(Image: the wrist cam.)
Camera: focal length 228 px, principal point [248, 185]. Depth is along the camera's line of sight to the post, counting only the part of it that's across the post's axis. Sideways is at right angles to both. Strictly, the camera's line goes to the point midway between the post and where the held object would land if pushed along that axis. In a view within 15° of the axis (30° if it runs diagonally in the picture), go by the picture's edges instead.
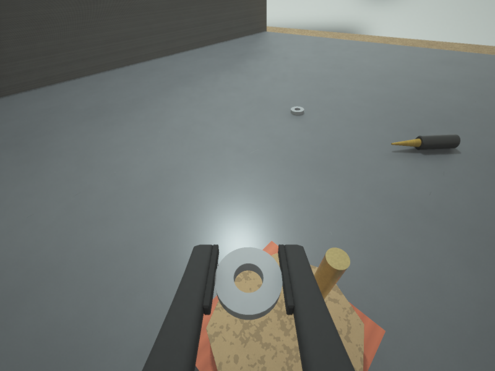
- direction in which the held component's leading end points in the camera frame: [-0.01, 0.71, 0.70]
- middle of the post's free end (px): [337, 258]

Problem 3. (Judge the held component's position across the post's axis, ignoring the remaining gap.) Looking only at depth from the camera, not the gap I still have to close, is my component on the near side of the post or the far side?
It's on the near side.

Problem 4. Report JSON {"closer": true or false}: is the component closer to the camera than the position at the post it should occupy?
{"closer": true}
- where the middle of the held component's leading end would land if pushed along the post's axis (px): [248, 285]

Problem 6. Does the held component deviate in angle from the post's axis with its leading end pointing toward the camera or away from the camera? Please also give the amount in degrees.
toward, 0.6 degrees
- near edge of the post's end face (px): [335, 268]
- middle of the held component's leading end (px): [248, 284]
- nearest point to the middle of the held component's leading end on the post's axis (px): [338, 256]
